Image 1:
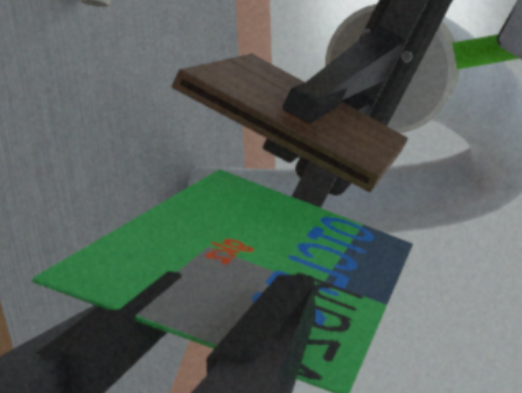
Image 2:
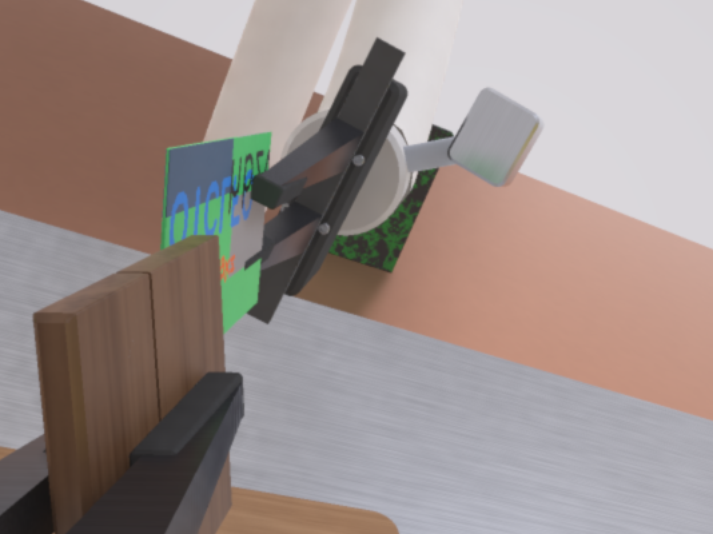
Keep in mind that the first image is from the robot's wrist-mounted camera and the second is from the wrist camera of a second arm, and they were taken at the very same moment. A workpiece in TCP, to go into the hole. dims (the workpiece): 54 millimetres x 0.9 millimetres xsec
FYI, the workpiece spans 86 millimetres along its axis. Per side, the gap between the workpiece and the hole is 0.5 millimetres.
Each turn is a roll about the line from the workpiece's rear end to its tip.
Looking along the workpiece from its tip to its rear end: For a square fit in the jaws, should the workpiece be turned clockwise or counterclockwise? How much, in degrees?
20 deg clockwise
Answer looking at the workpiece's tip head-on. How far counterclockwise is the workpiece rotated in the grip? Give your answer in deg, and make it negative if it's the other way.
20
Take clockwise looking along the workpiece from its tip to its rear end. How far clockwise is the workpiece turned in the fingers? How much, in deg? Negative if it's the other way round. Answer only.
-20
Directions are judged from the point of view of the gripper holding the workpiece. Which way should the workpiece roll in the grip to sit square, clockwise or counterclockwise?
counterclockwise
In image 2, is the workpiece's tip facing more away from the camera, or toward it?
toward
